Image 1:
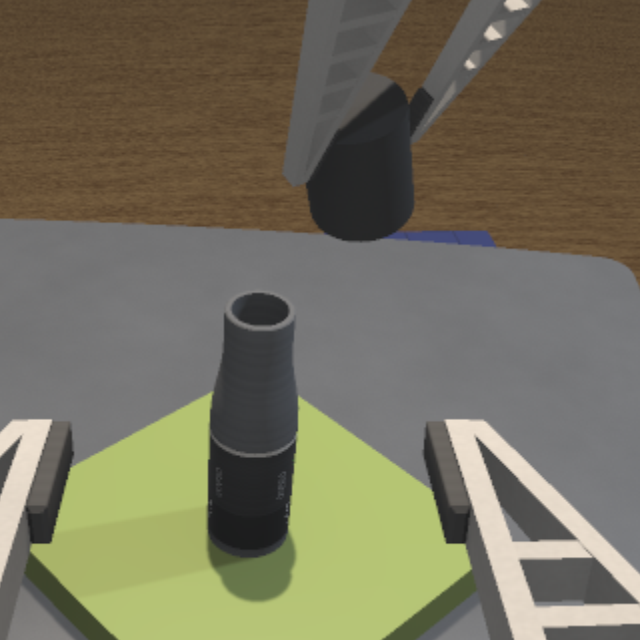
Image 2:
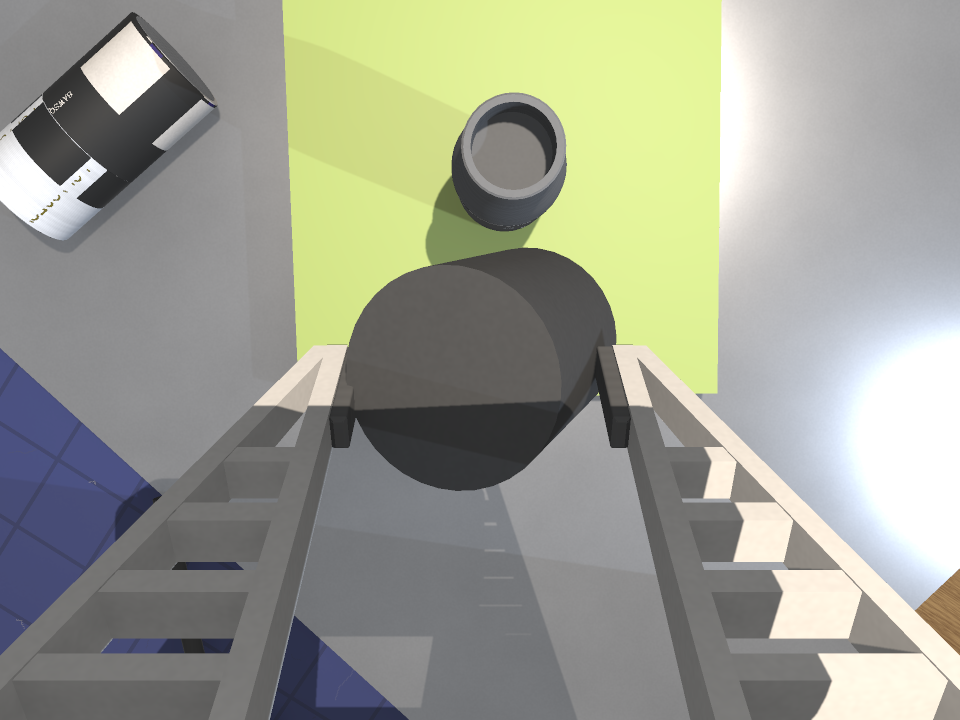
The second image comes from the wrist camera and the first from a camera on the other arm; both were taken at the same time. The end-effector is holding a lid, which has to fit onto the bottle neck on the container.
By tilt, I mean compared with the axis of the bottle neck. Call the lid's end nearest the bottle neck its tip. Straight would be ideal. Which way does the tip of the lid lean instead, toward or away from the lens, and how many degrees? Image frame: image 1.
Away from the lens, 16.7°

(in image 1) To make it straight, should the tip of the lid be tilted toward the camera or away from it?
The tip should be tilted 16.7° toward the camera.
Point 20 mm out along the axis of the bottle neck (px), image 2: (517, 131)

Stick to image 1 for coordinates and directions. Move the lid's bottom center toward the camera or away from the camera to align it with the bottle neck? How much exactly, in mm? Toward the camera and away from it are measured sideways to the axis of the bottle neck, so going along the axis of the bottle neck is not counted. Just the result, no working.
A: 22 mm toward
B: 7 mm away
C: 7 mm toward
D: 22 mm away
D

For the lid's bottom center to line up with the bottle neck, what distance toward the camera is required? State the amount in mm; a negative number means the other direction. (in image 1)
-22
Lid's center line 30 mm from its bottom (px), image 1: (351, 110)
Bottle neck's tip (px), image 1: (260, 309)
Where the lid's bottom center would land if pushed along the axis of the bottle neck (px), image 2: (516, 315)

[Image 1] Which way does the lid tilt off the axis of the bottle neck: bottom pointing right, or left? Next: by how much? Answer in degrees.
Right, 9.8 degrees

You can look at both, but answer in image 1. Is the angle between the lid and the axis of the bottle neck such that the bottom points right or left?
Right
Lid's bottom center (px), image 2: (528, 336)
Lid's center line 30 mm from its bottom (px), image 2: (453, 378)
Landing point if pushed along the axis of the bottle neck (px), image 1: (343, 363)
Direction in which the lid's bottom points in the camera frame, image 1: [0.16, 0.54, 0.83]
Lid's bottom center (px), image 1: (362, 204)
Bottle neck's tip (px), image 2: (513, 146)

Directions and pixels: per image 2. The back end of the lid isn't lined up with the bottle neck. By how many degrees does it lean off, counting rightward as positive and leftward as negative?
-18.8°
